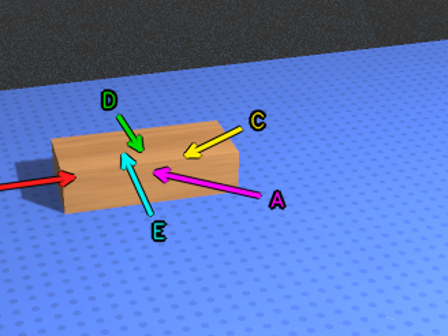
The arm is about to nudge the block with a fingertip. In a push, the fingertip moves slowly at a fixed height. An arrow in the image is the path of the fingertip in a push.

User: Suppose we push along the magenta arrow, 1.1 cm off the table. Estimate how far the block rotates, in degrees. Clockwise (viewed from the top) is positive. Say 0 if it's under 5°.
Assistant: -16
